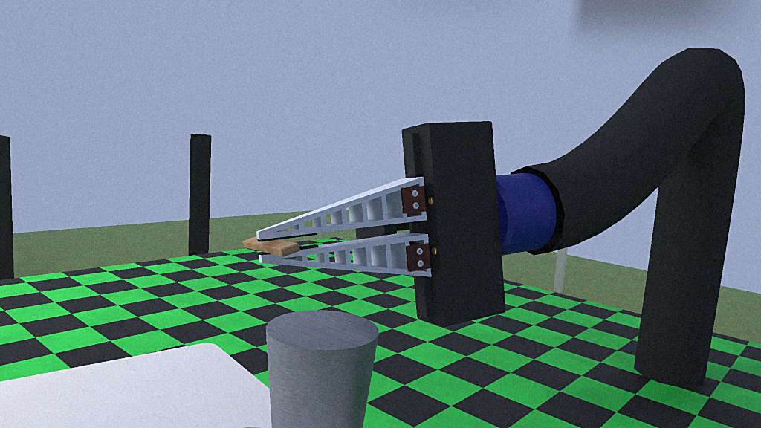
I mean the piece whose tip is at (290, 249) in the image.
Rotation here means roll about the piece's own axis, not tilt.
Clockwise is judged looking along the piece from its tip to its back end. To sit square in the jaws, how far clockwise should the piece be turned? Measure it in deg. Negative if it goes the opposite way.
12
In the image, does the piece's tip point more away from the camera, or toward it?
toward
